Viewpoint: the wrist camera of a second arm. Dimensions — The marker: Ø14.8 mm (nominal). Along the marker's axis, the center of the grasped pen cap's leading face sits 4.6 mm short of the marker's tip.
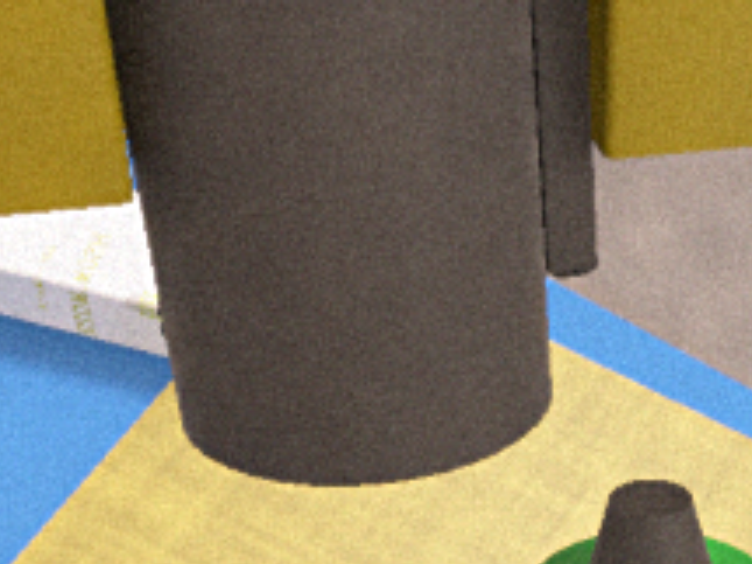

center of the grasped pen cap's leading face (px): [369, 406]
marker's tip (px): [650, 497]
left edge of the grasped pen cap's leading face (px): [184, 416]
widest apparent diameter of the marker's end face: 83 px
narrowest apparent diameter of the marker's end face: 38 px
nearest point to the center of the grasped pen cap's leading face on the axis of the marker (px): [650, 416]
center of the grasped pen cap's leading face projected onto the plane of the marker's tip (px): [377, 486]

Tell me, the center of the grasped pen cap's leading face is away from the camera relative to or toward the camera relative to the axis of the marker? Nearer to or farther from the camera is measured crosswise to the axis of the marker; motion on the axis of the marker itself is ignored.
away

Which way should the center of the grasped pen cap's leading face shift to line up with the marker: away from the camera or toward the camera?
toward
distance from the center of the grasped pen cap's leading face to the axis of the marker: 14.7 mm
